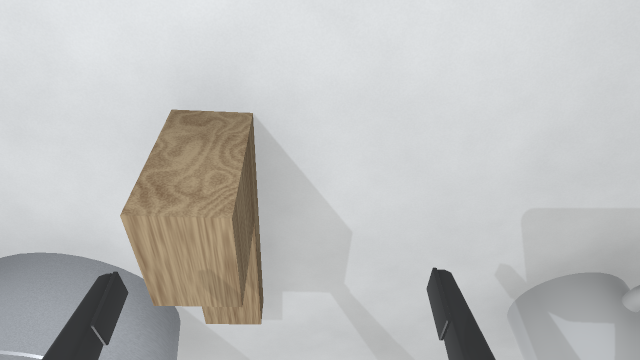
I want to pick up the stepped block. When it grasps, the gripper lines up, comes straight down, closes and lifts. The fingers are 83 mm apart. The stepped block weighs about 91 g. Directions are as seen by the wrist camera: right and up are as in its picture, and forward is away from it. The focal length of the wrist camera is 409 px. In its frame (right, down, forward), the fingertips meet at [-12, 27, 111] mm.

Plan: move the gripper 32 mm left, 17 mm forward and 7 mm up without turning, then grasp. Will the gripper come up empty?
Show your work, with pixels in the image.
Open fingertips: [48, 246] and [314, 243]
Their height above the table: 64 mm
Way in: clear.
Between the pads: nothing. They close 3 mm short of it.
Answer: Yes
